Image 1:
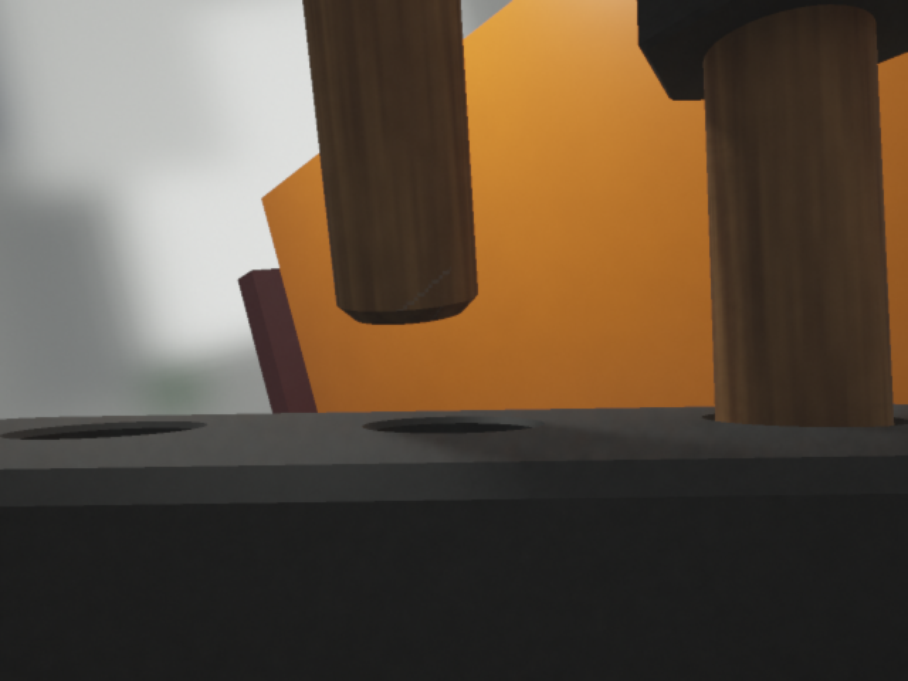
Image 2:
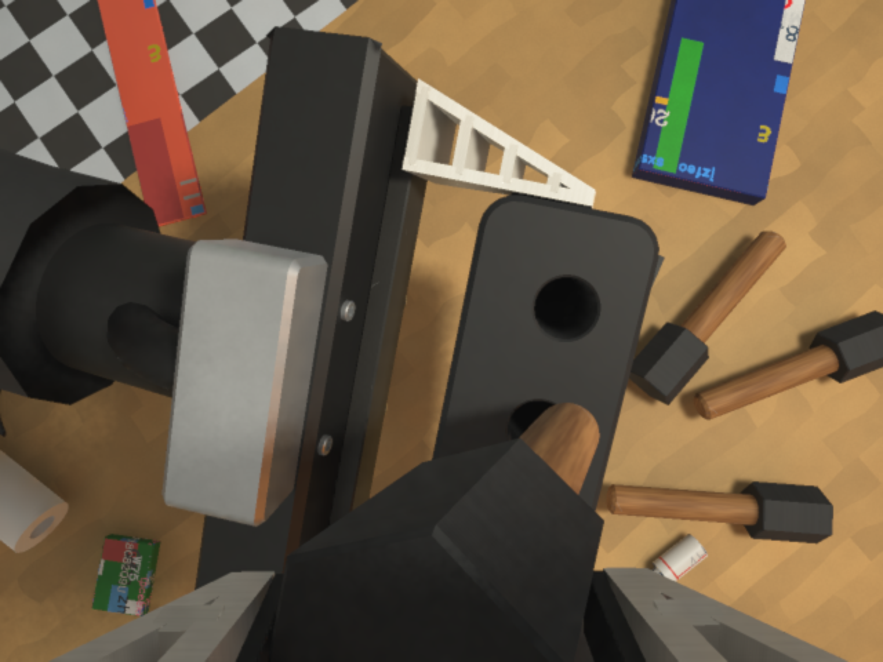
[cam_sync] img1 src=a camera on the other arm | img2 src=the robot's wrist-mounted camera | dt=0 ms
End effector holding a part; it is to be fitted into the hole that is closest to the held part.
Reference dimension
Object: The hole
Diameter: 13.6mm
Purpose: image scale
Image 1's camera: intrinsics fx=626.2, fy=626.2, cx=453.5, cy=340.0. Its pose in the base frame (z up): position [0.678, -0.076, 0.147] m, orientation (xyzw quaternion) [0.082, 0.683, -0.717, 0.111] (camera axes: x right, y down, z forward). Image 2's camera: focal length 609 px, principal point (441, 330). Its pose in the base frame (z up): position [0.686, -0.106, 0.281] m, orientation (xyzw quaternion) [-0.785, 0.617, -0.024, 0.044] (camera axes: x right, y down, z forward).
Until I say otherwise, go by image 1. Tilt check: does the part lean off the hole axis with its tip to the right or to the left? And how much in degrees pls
right, 4 degrees

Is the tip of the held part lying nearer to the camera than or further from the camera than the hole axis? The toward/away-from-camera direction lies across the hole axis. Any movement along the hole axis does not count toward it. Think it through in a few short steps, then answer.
Image 1: tip at (409, 313), hole at (453, 423)
Image 2: tip at (568, 431), hole at (538, 430)
Let g be the gap along the axis, d the offset away from image 1's camera, and s the offset to the right in image 1
s ≈ -3.6 mm
In image 1 it looks 9.8 mm out along the axis: 1.0 g + 0.09 d = 9.8
In image 2 it looks 5.9 mm across the axis (right is positive): 0.92 d - 0.4 s = 5.9
Solving: g = 9.4 mm, d = 4.8 mm
Answer: further

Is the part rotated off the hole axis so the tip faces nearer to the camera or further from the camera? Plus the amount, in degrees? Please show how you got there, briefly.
If it were straight, the part would be seen about 95° from end-on
It's seen about 80° from end-on
Its back end leans 95 - 80 = 15° nearer to the camera, so its tip points further from the camera
Answer: further, 15 degrees
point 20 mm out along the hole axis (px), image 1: (449, 179)
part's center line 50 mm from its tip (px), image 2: (518, 509)
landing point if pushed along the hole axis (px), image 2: (563, 418)
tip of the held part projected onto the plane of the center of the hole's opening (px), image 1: (410, 419)
